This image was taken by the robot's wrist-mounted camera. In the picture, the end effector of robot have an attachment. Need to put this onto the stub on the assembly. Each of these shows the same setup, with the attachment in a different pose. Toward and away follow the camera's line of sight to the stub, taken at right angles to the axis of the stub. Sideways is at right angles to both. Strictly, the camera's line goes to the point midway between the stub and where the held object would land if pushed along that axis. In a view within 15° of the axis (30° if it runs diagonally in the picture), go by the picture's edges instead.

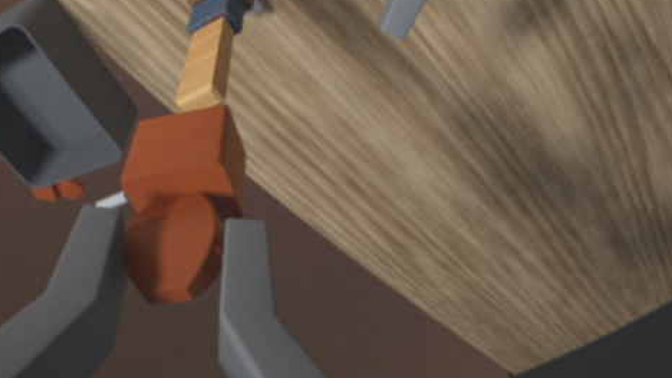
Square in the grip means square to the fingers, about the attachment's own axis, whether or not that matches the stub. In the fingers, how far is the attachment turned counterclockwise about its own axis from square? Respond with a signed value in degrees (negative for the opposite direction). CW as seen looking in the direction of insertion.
19
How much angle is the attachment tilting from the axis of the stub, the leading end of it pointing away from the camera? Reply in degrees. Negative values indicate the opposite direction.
0
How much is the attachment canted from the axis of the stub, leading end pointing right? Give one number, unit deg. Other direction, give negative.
0
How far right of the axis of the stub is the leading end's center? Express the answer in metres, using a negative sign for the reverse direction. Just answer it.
0.0000
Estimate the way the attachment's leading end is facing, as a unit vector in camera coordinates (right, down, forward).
[-0.04, -0.51, 0.86]

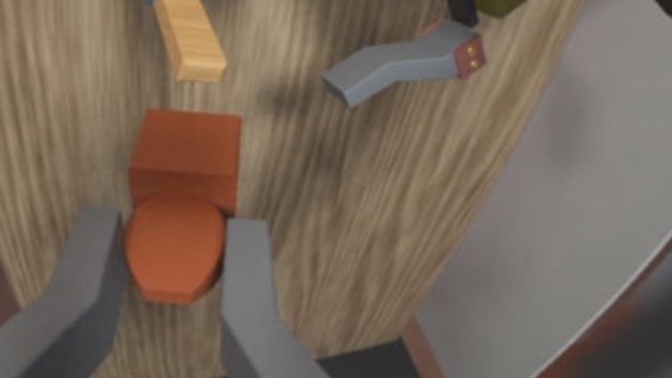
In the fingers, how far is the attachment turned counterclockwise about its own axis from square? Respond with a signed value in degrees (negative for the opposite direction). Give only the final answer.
0
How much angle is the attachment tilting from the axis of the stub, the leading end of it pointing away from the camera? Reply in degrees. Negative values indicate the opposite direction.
11
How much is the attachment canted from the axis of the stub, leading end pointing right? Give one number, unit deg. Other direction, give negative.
17
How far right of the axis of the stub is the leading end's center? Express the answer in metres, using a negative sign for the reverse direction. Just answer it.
-0.0095
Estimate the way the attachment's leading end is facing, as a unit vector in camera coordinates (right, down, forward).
[-0.04, -0.51, 0.86]

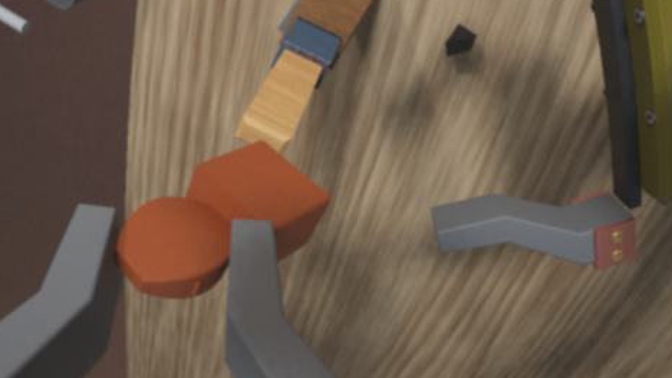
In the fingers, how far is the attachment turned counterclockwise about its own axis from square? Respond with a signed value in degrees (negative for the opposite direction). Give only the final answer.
-19
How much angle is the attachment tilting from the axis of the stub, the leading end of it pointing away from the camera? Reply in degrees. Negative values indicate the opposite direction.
2
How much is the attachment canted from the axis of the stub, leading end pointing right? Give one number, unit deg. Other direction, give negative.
27
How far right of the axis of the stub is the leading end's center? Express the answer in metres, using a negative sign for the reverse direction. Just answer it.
0.0124
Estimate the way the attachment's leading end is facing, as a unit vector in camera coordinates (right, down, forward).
[0.60, -0.14, 0.79]

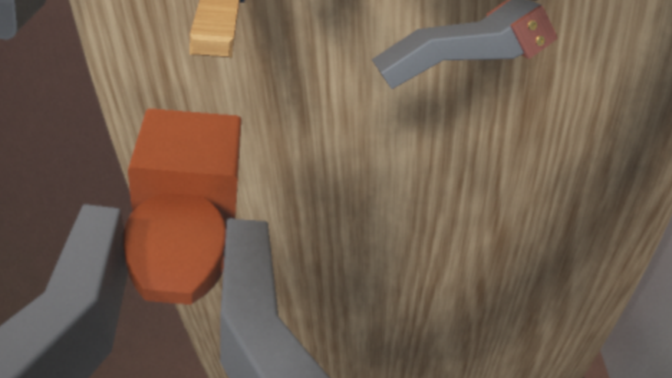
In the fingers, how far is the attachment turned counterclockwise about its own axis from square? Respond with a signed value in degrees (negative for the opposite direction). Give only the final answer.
0
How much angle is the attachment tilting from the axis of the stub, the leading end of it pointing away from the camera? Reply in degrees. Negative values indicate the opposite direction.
0
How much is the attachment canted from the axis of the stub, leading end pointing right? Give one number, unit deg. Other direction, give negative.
0
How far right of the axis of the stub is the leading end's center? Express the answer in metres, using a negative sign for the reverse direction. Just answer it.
0.0000
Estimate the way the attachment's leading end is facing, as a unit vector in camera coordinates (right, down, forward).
[-0.04, -0.51, 0.86]

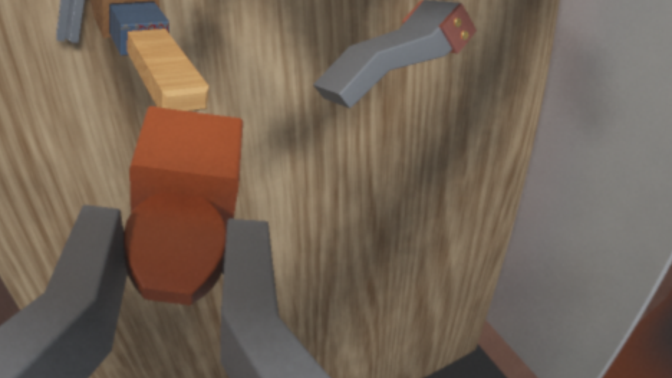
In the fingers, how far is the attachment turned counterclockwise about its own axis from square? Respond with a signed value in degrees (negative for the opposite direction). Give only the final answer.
-4
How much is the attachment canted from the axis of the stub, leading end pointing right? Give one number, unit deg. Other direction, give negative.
25
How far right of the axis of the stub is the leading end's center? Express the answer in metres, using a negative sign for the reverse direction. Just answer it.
-0.0044
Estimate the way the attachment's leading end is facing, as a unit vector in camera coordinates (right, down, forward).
[-0.04, -0.51, 0.86]

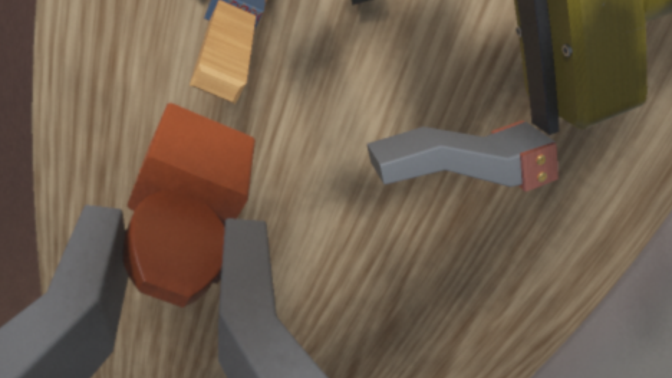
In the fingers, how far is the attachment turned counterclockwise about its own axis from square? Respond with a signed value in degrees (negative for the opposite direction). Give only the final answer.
-20
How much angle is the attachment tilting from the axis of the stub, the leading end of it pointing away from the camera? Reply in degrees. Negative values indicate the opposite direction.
0
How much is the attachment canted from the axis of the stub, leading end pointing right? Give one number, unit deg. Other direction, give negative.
1
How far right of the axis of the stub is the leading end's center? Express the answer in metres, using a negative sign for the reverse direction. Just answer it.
-0.0010
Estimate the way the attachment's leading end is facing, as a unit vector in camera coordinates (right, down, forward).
[0.00, -0.46, 0.89]
